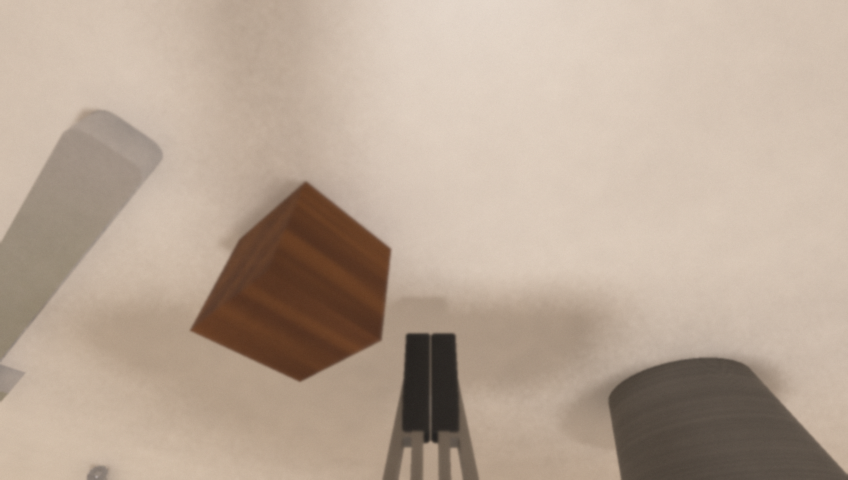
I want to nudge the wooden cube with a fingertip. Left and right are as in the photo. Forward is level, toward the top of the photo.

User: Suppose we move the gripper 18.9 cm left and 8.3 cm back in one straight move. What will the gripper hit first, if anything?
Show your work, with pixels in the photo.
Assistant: Path of the gripper's tip: (430, 339) to (16, 437)
Height above the table: 1.5 cm to 1.5 cm
Nothing is in the way.
Answer: Nothing

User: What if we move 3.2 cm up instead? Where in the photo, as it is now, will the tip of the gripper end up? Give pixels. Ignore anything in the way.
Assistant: (430, 451)

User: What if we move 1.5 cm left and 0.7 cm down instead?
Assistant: (384, 320)

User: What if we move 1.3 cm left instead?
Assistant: (388, 339)

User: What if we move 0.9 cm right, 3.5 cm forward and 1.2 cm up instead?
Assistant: (472, 300)
